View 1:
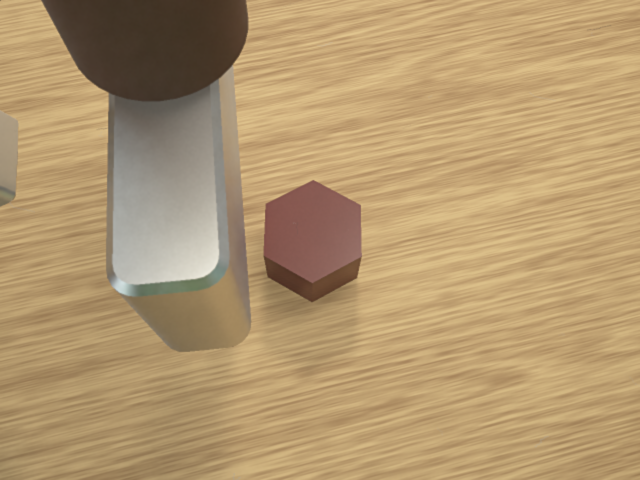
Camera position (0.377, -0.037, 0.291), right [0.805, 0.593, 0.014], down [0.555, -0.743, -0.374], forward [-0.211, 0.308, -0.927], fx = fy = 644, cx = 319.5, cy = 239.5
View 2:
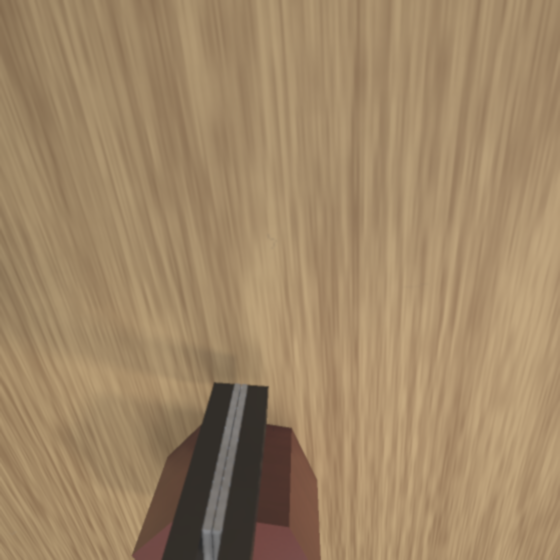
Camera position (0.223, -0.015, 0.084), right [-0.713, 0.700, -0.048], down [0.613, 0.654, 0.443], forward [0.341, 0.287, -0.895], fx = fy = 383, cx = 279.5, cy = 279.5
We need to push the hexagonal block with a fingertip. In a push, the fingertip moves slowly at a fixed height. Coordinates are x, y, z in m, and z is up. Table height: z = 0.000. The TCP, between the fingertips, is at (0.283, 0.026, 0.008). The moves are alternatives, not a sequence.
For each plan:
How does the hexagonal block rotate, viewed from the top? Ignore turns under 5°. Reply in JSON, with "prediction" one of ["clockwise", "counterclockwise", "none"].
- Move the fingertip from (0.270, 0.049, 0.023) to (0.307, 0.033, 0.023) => {"prediction": "counterclockwise"}
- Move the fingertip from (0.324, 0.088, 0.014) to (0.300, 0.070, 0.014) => {"prediction": "counterclockwise"}
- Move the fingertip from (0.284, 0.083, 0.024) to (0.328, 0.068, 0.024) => {"prediction": "clockwise"}
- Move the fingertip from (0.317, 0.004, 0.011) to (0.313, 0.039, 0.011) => {"prediction": "none"}
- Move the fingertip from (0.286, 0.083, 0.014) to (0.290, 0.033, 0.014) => {"prediction": "counterclockwise"}
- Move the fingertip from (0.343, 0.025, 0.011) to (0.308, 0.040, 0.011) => {"prediction": "clockwise"}
